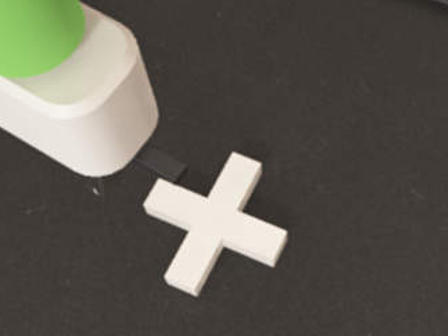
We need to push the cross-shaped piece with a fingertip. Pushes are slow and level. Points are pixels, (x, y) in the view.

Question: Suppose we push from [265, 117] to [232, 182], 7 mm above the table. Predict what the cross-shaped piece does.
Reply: It slides along with almost no turn.
